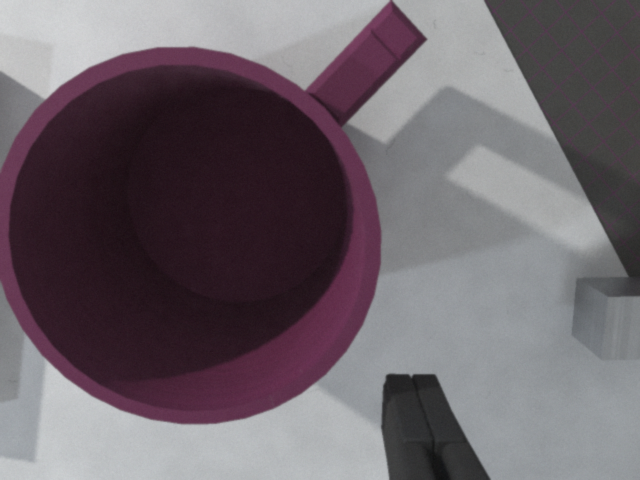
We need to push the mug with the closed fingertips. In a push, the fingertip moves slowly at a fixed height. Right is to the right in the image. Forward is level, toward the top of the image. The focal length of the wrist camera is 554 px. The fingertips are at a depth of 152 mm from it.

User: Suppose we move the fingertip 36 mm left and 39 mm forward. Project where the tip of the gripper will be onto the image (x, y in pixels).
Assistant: [274, 266]

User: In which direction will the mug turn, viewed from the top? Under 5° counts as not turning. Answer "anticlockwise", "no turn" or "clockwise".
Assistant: no turn
